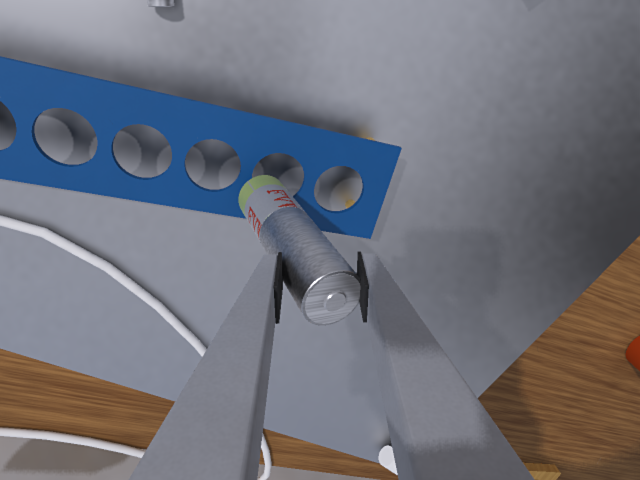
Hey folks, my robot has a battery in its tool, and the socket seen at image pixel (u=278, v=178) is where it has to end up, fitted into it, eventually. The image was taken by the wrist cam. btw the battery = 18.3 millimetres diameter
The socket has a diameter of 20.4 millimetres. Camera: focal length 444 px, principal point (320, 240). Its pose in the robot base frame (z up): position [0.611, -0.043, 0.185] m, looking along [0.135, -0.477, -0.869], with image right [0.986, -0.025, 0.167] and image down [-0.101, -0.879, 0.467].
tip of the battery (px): (261, 197)
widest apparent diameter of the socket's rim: 53 px
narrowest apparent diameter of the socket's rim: 50 px
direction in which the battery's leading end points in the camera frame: [-0.40, -0.50, 0.77]
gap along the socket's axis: 4 mm
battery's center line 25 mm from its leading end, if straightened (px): (265, 225)
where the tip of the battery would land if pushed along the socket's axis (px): (261, 192)
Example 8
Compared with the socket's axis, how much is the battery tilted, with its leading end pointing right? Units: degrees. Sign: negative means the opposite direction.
-13
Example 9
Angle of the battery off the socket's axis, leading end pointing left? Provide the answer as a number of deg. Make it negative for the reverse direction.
13
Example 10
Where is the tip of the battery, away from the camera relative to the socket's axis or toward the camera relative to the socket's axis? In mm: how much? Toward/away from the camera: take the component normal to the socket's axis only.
away, 4 mm
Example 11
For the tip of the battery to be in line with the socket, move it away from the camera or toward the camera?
toward
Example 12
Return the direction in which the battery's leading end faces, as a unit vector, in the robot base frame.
[-0.24, 0.08, -0.97]
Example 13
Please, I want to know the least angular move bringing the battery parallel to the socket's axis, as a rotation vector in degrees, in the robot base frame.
[-5, -14, 0]
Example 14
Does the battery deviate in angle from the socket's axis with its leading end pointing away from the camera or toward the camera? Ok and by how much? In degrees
toward, 6°
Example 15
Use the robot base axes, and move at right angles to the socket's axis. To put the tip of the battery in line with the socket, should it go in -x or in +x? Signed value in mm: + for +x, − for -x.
7
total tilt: 14°
